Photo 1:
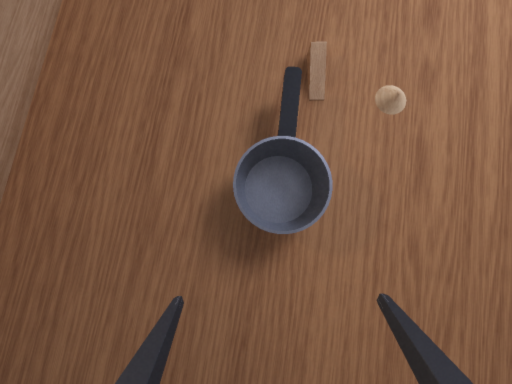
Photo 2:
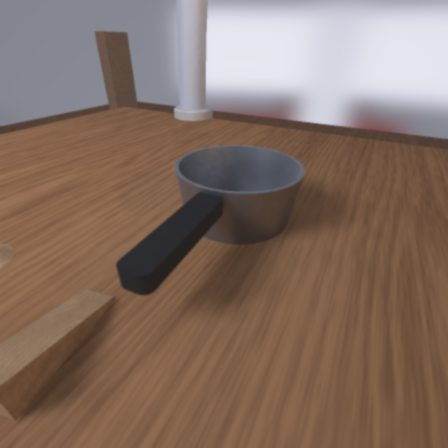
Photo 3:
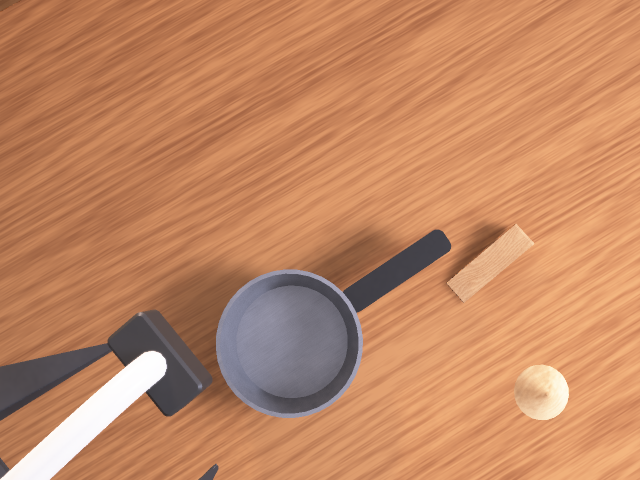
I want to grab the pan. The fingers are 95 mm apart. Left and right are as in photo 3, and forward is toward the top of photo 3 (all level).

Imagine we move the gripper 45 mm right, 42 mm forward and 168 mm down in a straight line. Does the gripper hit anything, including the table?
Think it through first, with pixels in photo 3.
Path of the gripper's tip: (164, 405) to (261, 333)
Height above the table: 186 mm to 19 mm
After 167 mm, a finger hits the pan at (278, 412).
Answer: Yes
